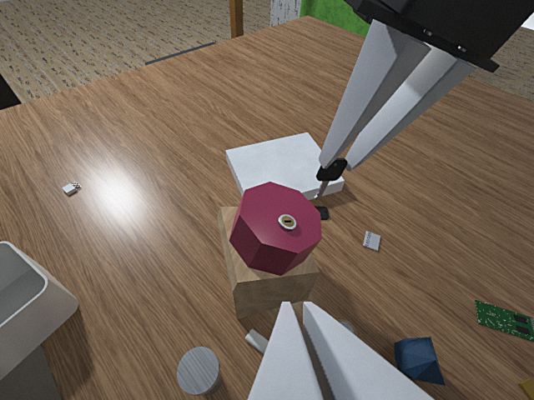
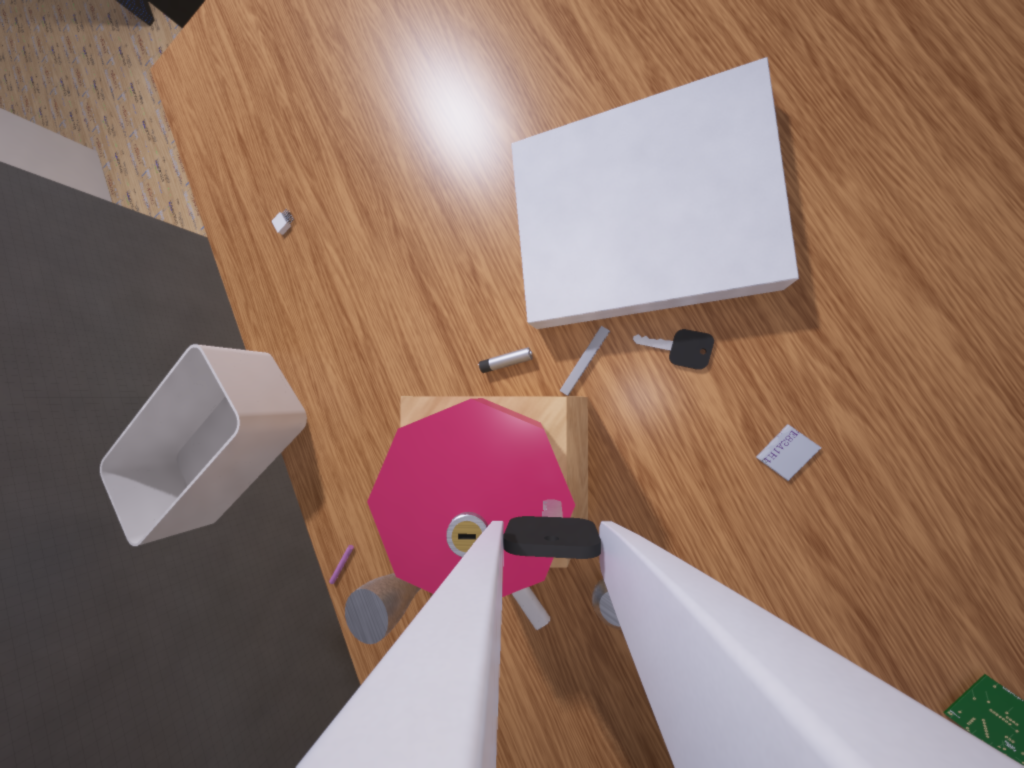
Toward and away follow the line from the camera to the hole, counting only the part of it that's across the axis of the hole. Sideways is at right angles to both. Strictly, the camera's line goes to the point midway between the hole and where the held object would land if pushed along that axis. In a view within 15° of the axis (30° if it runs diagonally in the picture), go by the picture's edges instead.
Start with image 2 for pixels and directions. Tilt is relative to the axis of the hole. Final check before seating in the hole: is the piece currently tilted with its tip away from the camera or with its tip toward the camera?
It is tilted with its tip 2.2° away from the camera.
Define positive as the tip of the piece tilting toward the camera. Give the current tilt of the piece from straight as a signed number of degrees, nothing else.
-2.2
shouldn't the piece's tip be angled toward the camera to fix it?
yes
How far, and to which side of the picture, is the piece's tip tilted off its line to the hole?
4.1° to the right
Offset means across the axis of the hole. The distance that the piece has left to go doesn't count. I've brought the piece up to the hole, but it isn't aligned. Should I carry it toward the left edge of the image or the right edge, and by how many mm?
The left edge, 31.5 mm
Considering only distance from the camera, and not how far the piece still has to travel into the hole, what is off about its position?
It is too close to the camera
